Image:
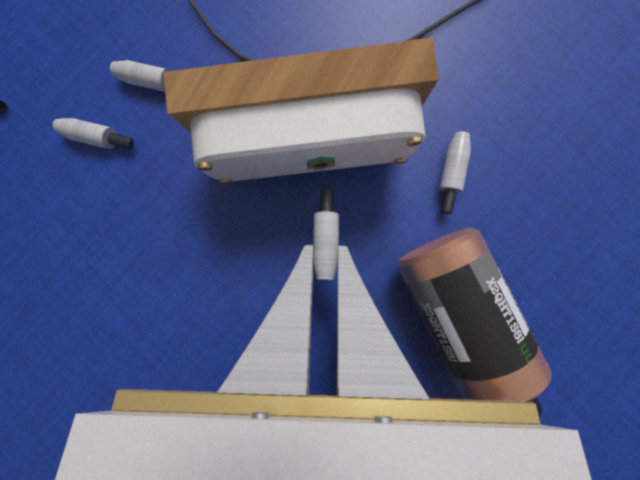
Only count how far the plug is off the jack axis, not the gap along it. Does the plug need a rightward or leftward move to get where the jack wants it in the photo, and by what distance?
Leftward, 1.3 mm
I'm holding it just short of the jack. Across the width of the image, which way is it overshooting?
To the right.
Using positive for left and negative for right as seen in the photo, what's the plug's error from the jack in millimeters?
-1.3 mm
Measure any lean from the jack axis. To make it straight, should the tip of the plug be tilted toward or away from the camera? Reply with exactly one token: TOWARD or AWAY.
TOWARD
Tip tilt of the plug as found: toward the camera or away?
As found, the tip is tilted 8° away from the camera.
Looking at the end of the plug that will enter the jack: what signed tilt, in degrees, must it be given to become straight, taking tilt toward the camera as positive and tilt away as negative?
8°
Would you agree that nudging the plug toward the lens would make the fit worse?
No
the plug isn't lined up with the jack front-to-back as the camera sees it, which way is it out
back, away from the camera
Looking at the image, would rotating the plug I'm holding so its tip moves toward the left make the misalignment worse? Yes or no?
No
